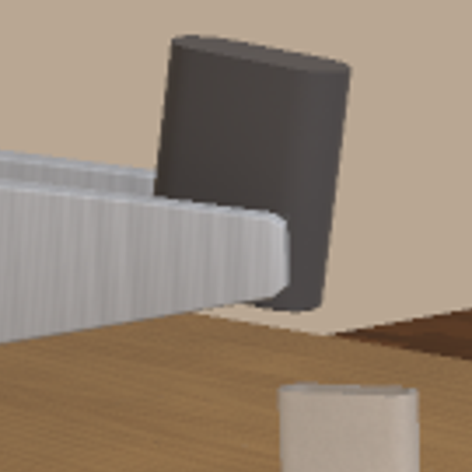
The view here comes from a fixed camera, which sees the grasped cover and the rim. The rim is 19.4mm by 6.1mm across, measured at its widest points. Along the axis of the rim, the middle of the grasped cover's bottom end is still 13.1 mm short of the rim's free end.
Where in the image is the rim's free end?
[347, 389]
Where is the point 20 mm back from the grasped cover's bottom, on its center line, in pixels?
[250, 144]
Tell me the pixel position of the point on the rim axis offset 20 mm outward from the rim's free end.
[342, 240]
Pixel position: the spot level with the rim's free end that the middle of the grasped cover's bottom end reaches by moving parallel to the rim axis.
[235, 387]
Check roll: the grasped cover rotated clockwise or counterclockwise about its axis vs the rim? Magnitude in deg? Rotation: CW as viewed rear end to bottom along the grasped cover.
0°
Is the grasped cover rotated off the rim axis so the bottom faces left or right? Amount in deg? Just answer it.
9° left
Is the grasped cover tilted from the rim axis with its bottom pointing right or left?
left
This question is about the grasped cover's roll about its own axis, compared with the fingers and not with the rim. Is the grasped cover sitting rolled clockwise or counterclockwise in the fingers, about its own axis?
clockwise
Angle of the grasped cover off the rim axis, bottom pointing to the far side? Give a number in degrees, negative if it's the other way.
4
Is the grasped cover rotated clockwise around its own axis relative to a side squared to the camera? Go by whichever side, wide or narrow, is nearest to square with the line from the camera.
yes
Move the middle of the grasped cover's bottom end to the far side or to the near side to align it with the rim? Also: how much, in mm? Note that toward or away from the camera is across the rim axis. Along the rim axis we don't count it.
Hard to tell from this view: probably between 11.0 mm to the near side and 0.0 mm. A closer look or another angle would help.
